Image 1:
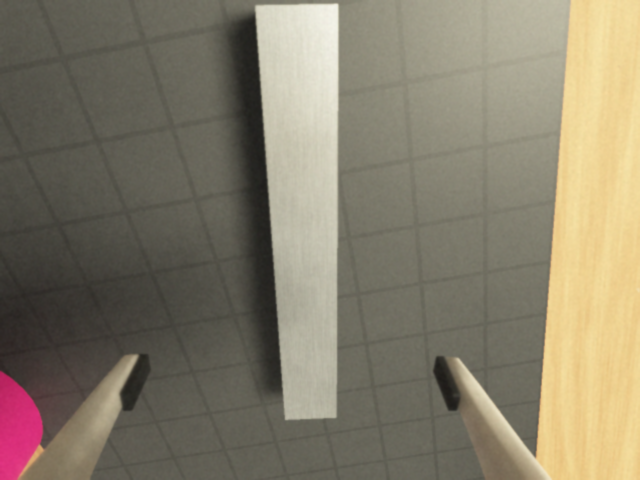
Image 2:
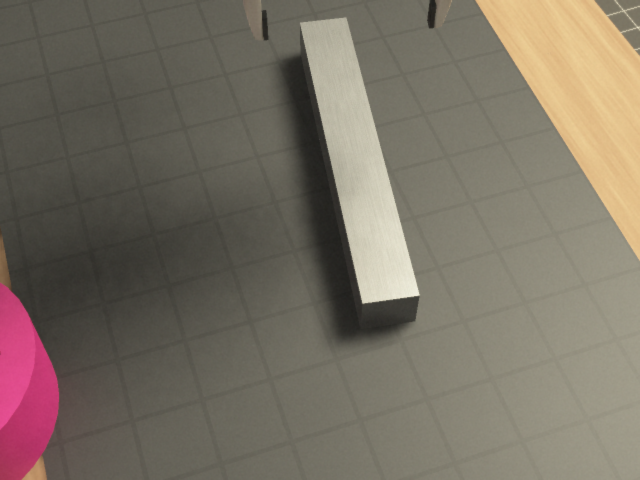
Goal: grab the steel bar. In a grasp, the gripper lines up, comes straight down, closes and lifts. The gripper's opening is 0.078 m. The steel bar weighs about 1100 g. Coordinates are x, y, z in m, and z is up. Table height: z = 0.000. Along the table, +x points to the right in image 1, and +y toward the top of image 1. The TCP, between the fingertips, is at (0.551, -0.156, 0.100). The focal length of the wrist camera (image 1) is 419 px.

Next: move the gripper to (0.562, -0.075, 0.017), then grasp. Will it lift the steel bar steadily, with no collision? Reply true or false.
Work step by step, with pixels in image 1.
Open fingertips: (216, 31) and (426, 41)
Their height above the table: 0.017 m
Way in: clear.
The fingers overlap it by 0.008 m from their tips.
Width at the pads: 0.028 m
Once gripped, the pads press on it head-on.
Weight: about 1100 g
Center of mass: (305, 247), 0.090 m horizontally from the middle of where it's gripped
That's more twist than the pads can resist.
Answer: false
